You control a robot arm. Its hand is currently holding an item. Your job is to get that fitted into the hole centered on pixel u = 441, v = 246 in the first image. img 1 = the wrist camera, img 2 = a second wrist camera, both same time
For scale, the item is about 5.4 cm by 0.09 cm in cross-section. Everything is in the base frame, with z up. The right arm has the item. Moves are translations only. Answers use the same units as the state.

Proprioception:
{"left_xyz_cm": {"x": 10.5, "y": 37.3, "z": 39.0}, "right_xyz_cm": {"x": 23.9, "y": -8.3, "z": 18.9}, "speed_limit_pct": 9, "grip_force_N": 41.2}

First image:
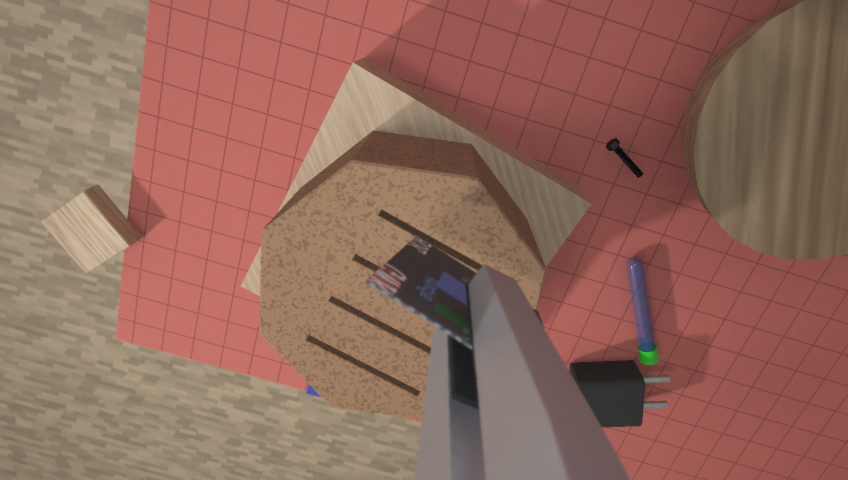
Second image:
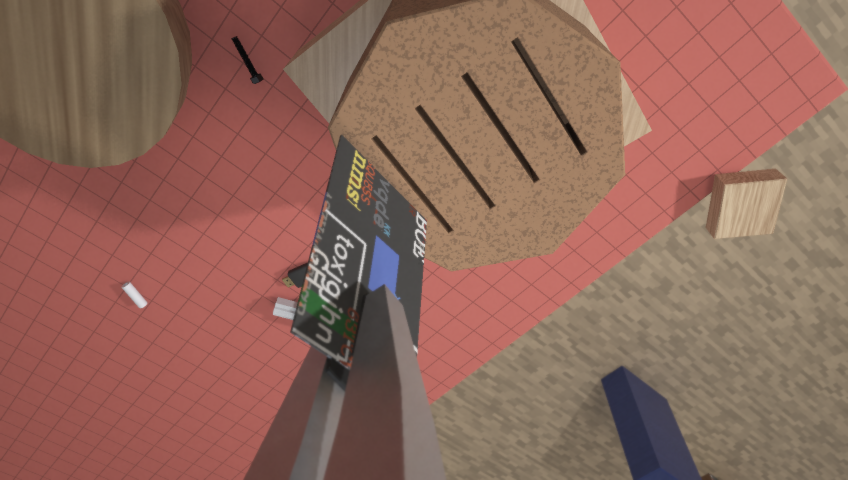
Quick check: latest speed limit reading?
9%
